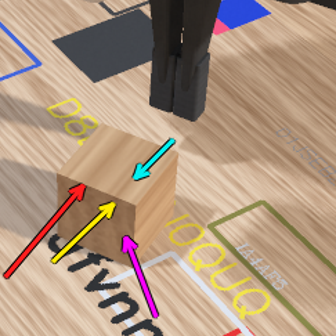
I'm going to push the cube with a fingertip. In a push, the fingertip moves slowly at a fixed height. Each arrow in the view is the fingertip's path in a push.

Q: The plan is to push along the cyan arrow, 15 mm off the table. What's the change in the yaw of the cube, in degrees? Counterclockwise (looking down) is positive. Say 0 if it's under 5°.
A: 0
